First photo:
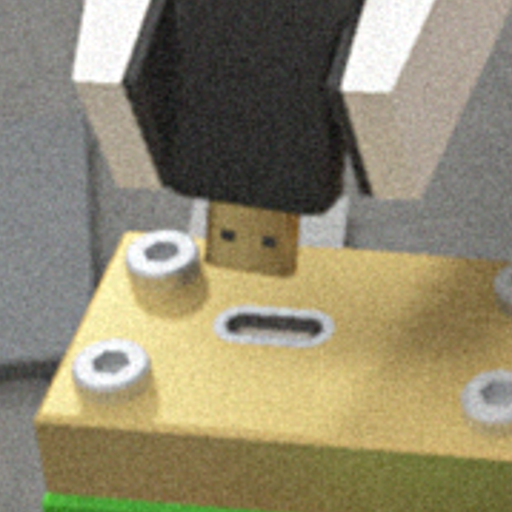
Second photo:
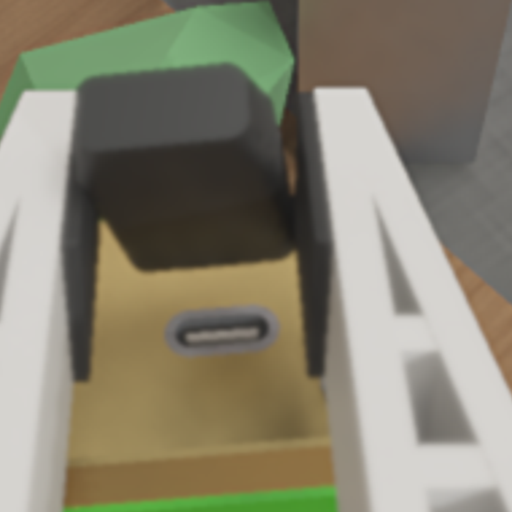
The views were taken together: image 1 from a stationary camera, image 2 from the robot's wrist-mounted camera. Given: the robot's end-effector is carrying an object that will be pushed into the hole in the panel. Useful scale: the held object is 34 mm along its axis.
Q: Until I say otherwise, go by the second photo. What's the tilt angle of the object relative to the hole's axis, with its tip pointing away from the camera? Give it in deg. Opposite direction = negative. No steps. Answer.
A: +17

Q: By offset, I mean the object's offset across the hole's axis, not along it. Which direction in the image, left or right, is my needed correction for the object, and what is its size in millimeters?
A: Left, 0.7 mm

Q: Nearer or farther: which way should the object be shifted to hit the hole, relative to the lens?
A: Nearer

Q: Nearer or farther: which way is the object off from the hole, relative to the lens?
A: Farther

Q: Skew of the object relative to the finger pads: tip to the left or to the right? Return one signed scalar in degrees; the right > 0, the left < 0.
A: +8

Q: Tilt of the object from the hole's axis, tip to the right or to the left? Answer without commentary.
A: Right
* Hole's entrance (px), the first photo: [273, 326]
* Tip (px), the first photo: [250, 268]
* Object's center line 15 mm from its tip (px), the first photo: [261, 107]
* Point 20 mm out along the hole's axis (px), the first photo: [252, 147]
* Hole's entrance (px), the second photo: [222, 330]
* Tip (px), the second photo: [222, 255]
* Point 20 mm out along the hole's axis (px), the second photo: [208, 204]
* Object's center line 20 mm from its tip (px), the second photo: [190, 178]
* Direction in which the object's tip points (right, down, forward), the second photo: [0.10, 0.35, 0.93]
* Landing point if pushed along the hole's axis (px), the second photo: [227, 306]
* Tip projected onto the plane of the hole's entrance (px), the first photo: [259, 344]

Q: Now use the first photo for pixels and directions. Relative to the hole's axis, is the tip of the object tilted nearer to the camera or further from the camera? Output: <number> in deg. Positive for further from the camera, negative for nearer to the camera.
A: -15

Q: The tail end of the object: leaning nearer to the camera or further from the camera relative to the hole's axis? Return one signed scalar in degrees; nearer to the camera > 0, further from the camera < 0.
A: -15

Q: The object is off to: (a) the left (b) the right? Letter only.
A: a

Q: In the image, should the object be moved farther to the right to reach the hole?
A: Yes
